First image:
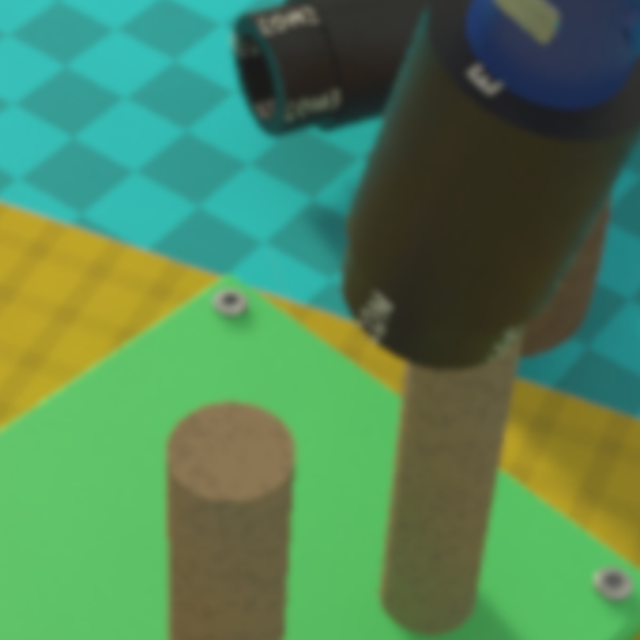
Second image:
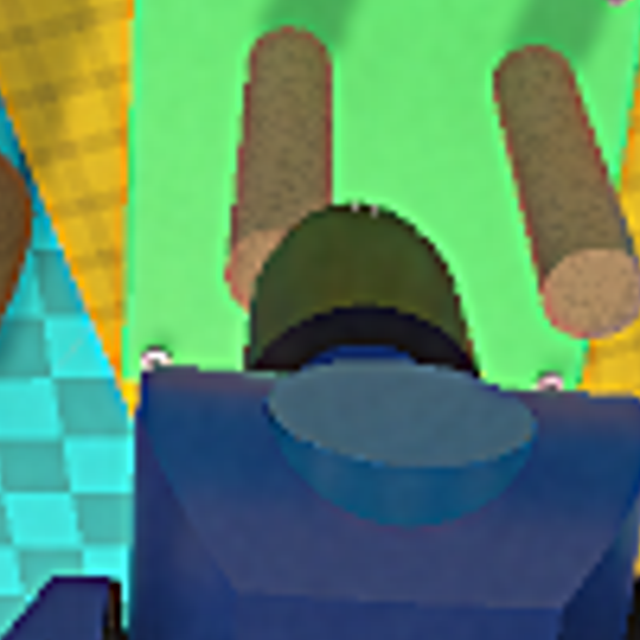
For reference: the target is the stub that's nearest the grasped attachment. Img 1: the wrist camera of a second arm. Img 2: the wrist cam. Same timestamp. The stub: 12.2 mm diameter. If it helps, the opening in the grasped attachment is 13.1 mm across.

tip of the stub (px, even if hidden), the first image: [475, 266]
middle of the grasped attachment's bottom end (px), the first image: [431, 292]
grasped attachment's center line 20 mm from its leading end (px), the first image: [489, 169]
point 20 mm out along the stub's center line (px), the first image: [496, 119]
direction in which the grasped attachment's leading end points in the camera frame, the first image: [-0.28, 0.57, 0.78]
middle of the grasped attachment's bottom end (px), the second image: [353, 286]
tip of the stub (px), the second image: [279, 276]
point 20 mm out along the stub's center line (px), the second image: [275, 380]
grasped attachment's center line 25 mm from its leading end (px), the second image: [359, 369]
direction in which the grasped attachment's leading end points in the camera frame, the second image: [0.00, -0.14, 0.99]
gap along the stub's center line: 2.3 mm
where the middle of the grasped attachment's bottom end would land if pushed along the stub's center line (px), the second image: [352, 275]
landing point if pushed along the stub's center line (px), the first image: [429, 308]
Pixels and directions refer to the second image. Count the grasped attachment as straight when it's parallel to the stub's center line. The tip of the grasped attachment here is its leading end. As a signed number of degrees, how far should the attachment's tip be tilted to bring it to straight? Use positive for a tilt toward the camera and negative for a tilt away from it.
+13°
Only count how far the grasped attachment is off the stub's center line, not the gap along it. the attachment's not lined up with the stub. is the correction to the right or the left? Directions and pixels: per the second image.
to the left
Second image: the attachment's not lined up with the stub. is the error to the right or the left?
to the right
